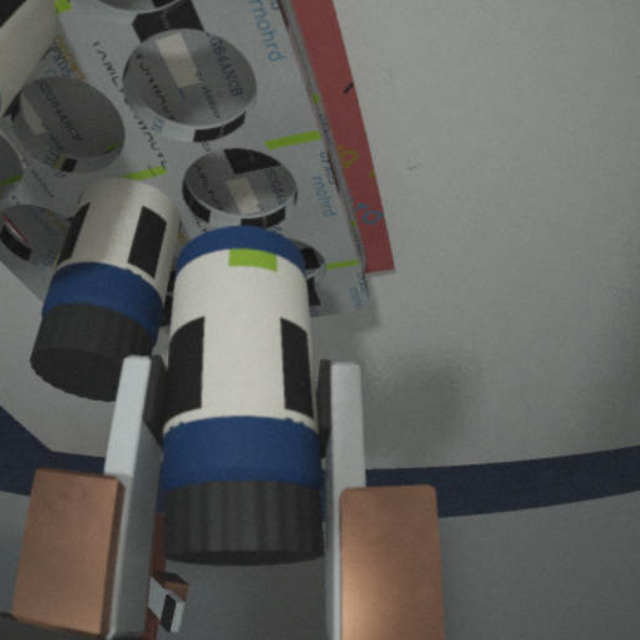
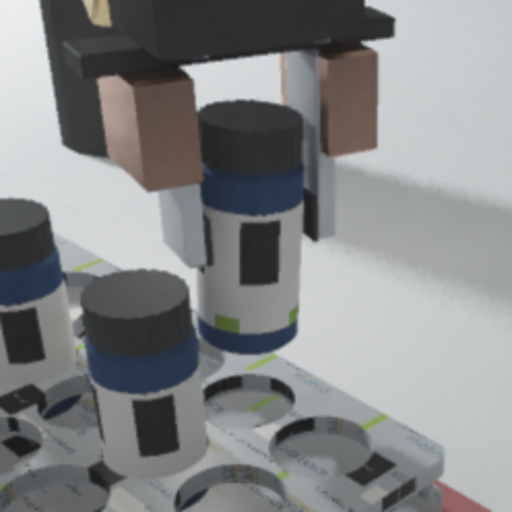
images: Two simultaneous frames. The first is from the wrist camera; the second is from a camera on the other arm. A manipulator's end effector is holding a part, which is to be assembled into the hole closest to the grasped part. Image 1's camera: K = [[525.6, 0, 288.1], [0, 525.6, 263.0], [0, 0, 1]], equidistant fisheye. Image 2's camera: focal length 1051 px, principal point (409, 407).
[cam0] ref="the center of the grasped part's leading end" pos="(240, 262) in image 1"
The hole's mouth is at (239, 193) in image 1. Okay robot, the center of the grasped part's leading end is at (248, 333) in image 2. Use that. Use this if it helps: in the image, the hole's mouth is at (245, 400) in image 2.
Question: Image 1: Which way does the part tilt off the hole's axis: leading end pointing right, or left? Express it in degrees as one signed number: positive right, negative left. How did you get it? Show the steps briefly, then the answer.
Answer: Leading end at (240, 262)
50 mm back along its center line: (241, 462)
If it were straight, that would be at (223, 462)
The difference has a component of 18.0 px right
At about 5.08 px/mm, that's 18.0 / 5.08 = 3.5 mm
Its rear end leans asin(3.5 / 50) = 4° that way, so its leading end points left
Final answer: -4
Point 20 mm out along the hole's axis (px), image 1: (232, 248)
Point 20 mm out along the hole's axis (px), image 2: (242, 347)
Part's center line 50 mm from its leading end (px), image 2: (249, 181)
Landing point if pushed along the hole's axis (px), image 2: (252, 398)
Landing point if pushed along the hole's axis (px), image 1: (247, 193)

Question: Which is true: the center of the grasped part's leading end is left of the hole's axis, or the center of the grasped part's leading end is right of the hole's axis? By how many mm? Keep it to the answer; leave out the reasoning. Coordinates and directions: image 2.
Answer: Right, 2.2 mm
